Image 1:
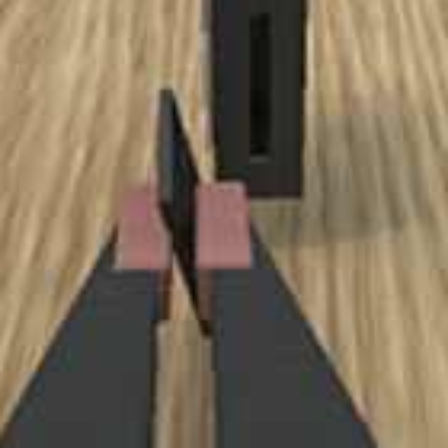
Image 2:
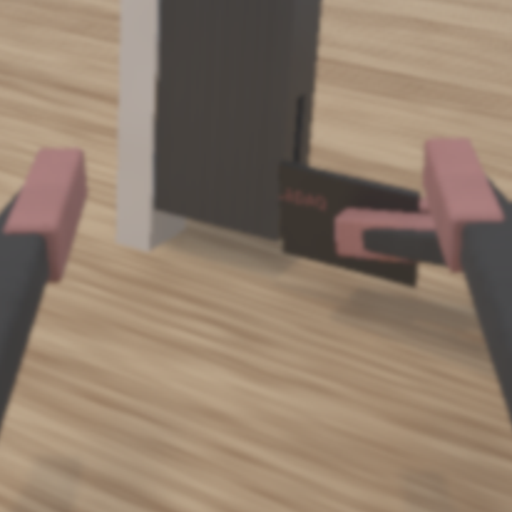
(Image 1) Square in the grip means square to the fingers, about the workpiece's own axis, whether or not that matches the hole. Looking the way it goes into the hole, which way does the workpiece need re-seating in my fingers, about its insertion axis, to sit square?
Clockwise
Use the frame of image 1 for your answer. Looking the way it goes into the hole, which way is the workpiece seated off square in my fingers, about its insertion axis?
Counterclockwise
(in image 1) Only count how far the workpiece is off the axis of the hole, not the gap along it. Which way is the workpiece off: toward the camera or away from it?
Away from the camera, 9.1 mm.
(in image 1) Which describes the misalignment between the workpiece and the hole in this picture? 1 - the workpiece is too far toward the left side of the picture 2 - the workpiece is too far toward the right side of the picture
1
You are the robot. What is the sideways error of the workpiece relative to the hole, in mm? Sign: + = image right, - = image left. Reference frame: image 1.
-12.1 mm
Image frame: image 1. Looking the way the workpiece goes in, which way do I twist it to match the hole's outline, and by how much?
Clockwise, 14°
